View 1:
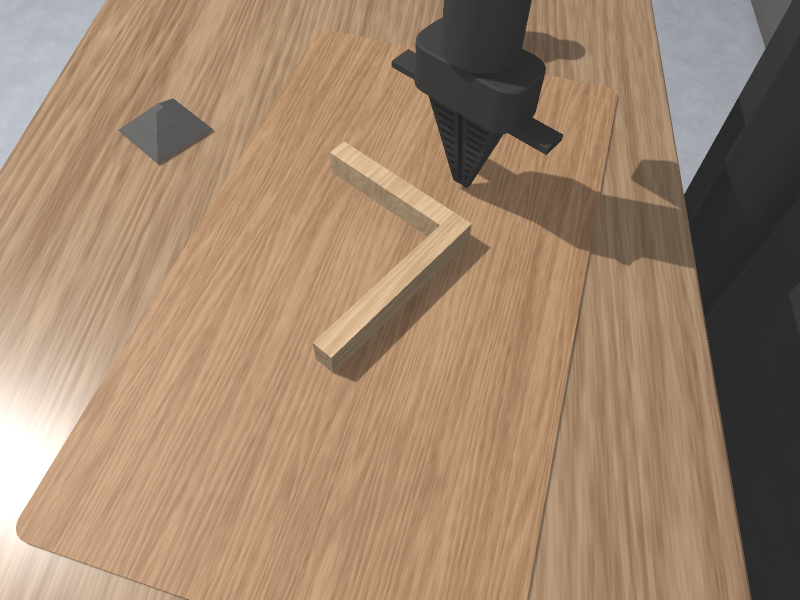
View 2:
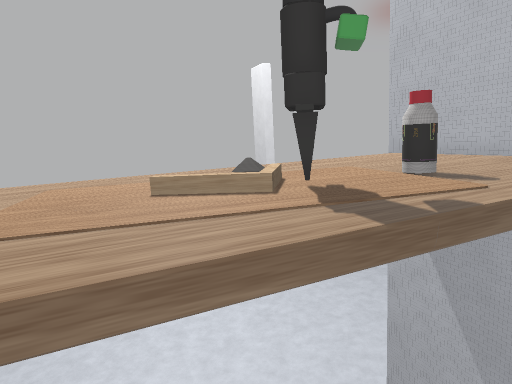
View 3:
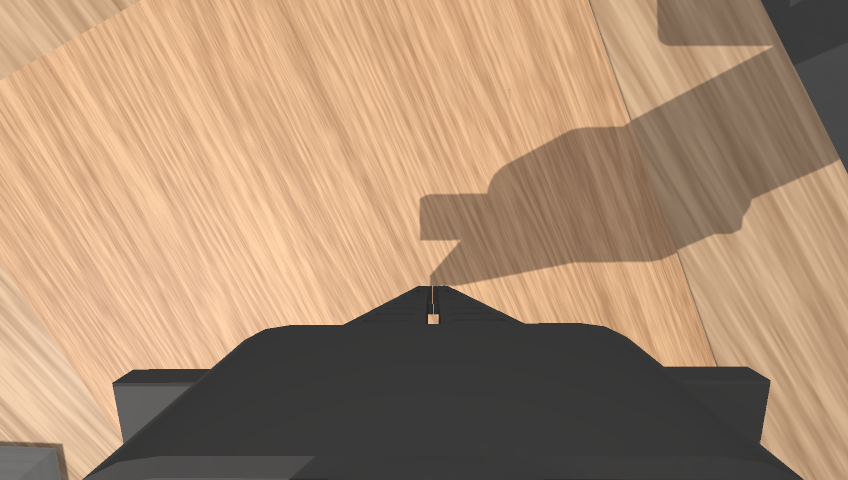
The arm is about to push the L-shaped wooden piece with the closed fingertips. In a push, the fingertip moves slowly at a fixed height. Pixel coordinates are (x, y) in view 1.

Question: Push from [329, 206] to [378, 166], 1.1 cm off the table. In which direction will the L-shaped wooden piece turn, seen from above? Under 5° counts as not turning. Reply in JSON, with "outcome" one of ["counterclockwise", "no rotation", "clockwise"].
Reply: {"outcome": "clockwise"}
